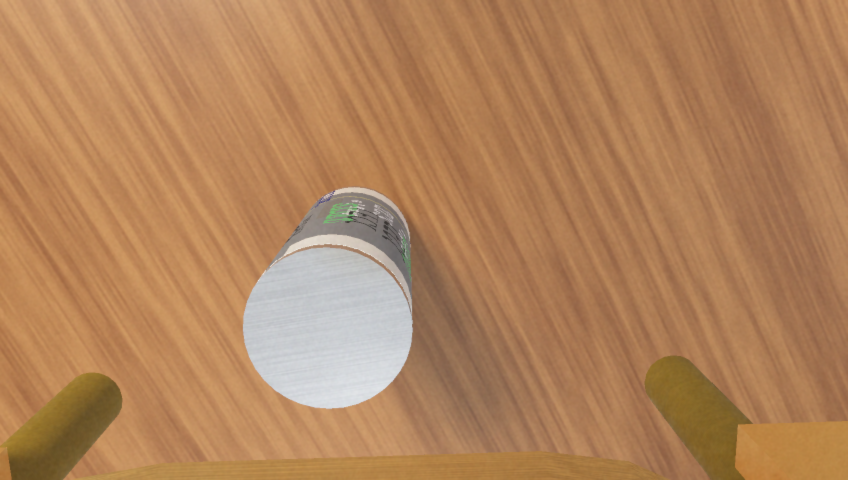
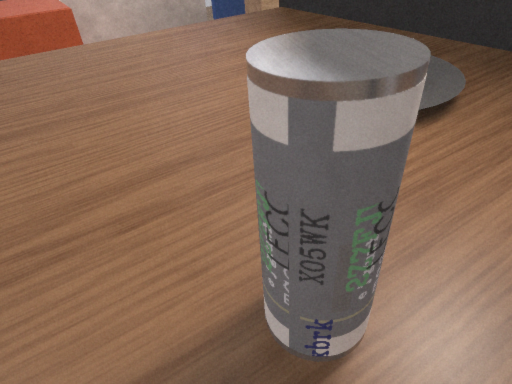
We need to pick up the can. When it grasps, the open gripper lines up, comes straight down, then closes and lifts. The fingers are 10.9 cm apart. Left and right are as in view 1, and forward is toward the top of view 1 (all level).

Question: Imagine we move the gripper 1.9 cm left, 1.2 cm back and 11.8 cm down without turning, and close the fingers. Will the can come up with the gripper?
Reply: Yes.

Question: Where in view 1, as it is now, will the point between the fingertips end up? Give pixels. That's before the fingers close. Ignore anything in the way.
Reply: (343, 289)

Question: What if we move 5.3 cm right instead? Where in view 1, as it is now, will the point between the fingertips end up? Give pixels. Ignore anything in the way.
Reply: (636, 385)

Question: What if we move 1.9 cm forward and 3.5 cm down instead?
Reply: (388, 259)

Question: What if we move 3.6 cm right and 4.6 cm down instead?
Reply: (524, 317)

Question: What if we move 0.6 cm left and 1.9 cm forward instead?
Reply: (357, 302)

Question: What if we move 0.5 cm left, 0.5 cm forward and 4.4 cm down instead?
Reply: (369, 303)
